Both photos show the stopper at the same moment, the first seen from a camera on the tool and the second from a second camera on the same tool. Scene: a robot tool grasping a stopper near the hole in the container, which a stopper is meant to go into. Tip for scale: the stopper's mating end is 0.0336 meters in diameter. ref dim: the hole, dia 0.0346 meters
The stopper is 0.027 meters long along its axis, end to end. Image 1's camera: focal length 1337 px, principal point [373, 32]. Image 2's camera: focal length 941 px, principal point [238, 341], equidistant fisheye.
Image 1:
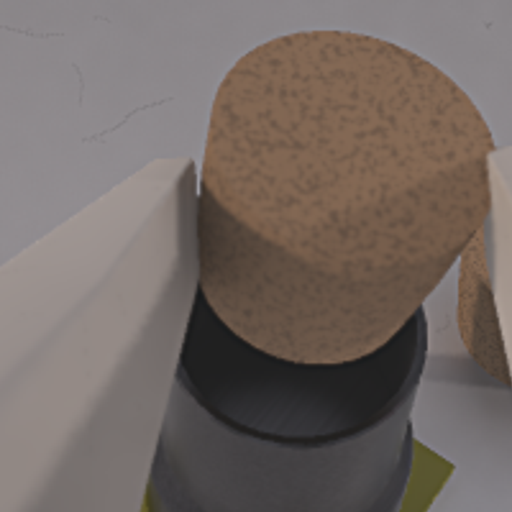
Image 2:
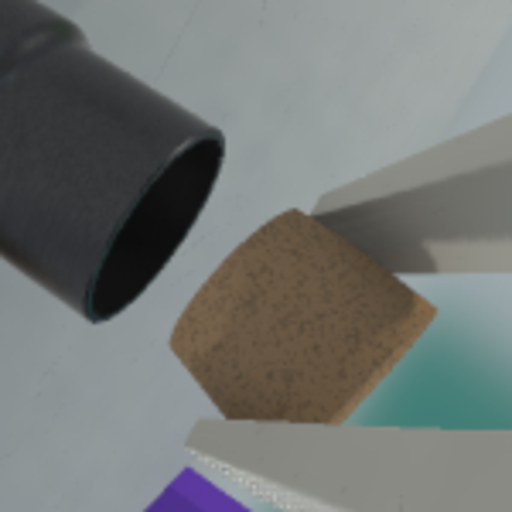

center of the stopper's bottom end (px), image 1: [306, 263]
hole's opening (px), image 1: [297, 324]
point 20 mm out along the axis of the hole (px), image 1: [309, 241]
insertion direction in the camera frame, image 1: [-0.12, 0.70, 0.71]
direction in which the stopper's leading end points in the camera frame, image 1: [-0.27, 0.68, 0.69]
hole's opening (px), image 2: [158, 228]
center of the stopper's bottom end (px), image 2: [237, 281]
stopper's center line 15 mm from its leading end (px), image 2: [306, 345]
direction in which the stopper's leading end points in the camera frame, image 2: [-0.72, -0.67, 0.18]
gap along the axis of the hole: 15.5 mm
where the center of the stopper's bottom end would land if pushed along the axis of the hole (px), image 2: [158, 227]
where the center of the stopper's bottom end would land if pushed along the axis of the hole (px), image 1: [297, 326]
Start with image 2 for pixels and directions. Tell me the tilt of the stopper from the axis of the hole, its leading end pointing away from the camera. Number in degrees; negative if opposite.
3
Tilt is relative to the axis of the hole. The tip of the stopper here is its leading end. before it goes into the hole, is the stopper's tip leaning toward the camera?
no
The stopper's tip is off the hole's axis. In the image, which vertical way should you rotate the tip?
Down
